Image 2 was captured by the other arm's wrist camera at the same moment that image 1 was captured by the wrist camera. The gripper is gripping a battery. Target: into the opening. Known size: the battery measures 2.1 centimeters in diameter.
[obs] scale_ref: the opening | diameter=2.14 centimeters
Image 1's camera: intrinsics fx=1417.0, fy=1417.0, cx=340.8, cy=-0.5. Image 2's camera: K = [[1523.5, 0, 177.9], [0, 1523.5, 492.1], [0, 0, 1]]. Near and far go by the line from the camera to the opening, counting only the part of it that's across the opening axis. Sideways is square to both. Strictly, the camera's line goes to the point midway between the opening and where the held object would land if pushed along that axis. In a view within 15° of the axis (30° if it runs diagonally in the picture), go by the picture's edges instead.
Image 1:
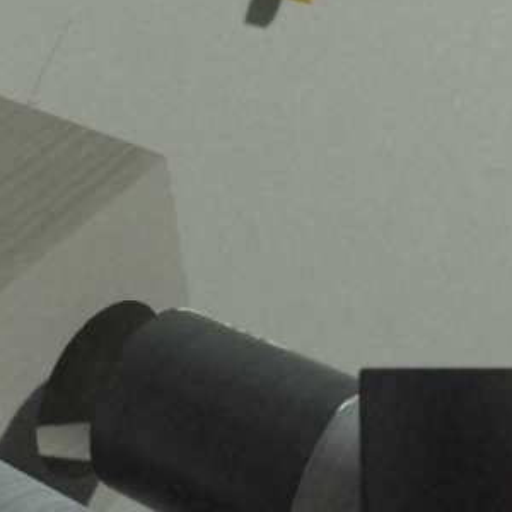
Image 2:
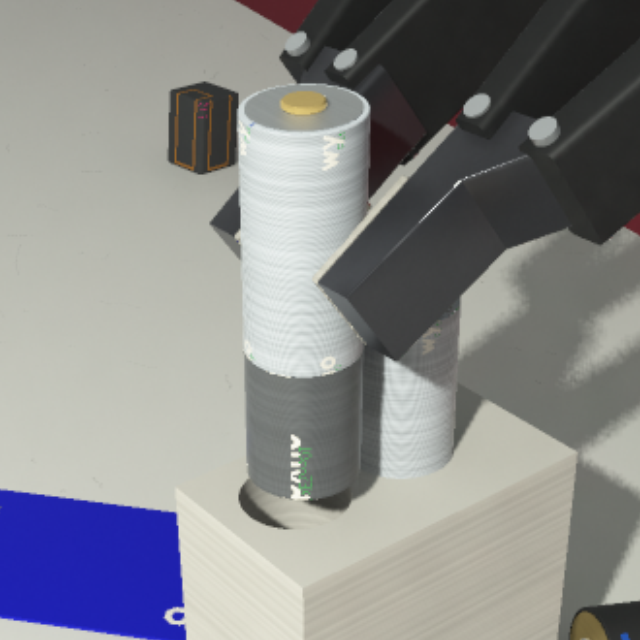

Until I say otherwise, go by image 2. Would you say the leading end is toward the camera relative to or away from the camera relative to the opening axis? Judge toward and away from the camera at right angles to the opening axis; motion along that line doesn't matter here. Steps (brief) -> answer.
Image 2: leading end at (303, 467), opening at (295, 495)
Image 1: leading end at (152, 397), opening at (103, 389)
Let g be the gap along the axis, d the offset away from image 2's camera, and s the offset to the right in image 2
s ≈ 1.7 mm
In image 2 it looks 5.1 mm out along the axis: 0.81 g + 0.58 d = 5.1
In image 1 it looks -1.5 mm across the axis (down is positive): 0.95 d + 0.32 s = -1.5
Solving: g = 7.8 mm, d = -2.2 mm
Answer: toward

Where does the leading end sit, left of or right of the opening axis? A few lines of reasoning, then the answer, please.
Leading end at (303, 467), opening at (295, 495)
Gap along the axis ≈ 7.8 mm
Pushed straight in, it lands at (303, 502)
Its miss has a component of 8.8 px right
Scale that way ≈ 5.31 px/mm
Offset = 8.8 / 5.31 = 1.7 mm
Answer: right

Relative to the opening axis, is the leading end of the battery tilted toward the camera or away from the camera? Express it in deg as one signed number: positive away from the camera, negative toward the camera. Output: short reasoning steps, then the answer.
If it were straight, the battery would be seen about 56° from end-on
It's seen about 55° from end-on
Its rear end leans 56 - 55 = 1° toward the camera, so its leading end points away from the camera
Answer: 1
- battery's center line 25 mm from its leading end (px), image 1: (336, 482)
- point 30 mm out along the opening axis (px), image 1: (316, 493)
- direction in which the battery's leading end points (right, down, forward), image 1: [-0.83, -0.20, 0.52]
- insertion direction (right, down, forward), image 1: [-0.83, -0.22, 0.51]
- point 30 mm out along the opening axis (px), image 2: (292, 358)
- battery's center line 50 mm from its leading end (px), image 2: (303, 222)
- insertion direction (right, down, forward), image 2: [0.06, 0.82, 0.58]
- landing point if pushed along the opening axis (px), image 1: (100, 372)

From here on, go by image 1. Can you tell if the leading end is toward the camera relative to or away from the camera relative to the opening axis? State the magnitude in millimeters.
toward, 2.2 mm

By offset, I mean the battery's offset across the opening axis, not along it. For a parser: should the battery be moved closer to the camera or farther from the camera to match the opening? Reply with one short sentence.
It should be moved farther from the camera.
